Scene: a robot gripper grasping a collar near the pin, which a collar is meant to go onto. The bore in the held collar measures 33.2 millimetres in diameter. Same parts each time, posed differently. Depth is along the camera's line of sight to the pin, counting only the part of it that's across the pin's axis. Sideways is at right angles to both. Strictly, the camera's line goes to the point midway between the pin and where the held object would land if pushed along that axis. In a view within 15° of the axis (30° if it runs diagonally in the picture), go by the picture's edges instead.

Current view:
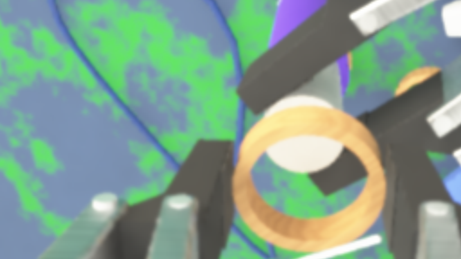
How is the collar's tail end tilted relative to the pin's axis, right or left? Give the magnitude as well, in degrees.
0 degrees

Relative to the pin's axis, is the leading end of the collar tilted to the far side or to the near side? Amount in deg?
Near side, 4 degrees

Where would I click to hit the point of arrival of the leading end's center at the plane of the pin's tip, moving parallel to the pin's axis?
(310, 151)

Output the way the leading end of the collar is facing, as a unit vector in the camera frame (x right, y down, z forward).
[0.01, -0.50, 0.87]

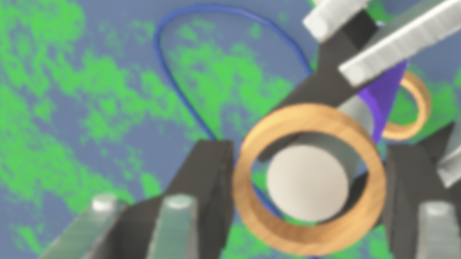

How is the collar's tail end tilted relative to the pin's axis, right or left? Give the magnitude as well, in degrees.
Right, 11 degrees

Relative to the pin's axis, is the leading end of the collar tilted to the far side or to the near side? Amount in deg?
Far side, 7 degrees

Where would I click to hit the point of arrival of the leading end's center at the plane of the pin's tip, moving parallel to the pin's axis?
(314, 164)

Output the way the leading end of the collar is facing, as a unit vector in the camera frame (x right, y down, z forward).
[0.01, -0.38, 0.93]

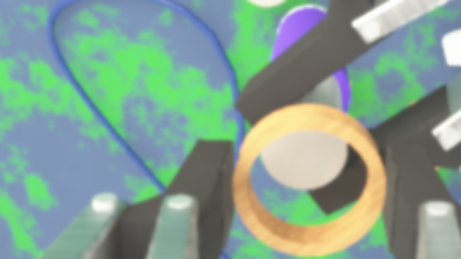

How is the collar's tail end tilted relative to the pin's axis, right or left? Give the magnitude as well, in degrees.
Right, 1 degree

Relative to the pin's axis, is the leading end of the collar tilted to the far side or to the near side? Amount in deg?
0 degrees

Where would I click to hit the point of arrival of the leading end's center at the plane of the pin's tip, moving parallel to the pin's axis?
(309, 168)

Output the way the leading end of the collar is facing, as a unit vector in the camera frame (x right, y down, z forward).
[-0.01, -0.38, 0.93]

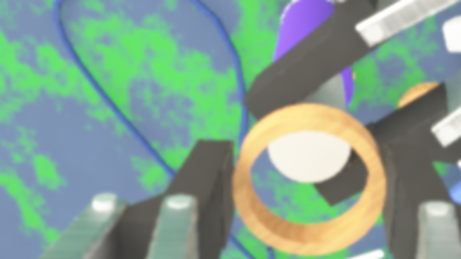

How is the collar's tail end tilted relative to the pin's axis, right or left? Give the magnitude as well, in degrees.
0 degrees

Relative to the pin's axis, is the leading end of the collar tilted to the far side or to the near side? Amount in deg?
0 degrees

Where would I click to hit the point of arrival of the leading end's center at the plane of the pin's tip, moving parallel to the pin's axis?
(310, 153)

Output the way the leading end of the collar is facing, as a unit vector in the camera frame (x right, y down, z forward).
[0.01, -0.41, 0.91]

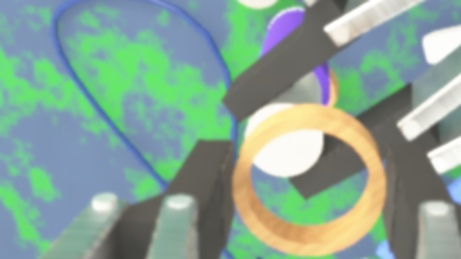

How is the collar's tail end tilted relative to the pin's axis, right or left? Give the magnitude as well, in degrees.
0 degrees

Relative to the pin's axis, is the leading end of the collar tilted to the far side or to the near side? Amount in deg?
0 degrees

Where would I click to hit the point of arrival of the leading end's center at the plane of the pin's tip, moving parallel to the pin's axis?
(310, 141)

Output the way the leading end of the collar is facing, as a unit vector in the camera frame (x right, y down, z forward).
[0.01, -0.38, 0.93]

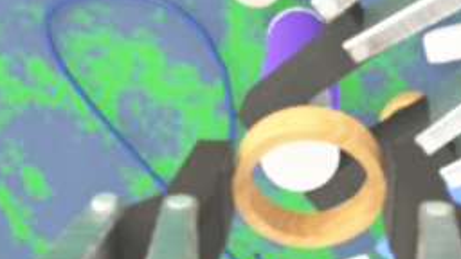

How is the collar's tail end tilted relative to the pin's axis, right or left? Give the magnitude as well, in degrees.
Left, 2 degrees

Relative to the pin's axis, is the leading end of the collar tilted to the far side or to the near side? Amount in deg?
Near side, 13 degrees

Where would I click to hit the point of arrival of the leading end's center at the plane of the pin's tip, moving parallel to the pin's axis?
(308, 138)

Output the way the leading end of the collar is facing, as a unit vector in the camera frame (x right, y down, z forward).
[0.01, -0.60, 0.80]

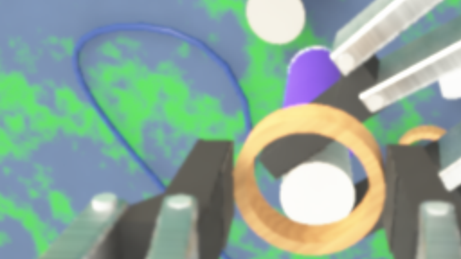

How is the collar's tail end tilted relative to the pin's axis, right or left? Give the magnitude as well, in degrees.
Left, 6 degrees

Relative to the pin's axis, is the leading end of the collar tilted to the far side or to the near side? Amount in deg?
Near side, 3 degrees

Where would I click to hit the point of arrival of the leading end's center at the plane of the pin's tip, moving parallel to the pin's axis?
(312, 136)

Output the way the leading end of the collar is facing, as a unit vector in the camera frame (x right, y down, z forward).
[0.11, -0.42, 0.90]

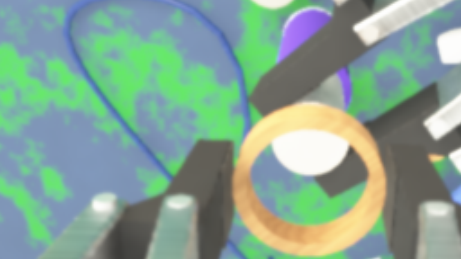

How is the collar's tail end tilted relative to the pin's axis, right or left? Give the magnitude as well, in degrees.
0 degrees

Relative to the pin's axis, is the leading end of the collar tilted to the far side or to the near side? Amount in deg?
0 degrees

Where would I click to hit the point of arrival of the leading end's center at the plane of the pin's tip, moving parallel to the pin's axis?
(310, 139)

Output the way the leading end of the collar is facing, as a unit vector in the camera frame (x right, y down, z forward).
[0.01, -0.38, 0.93]
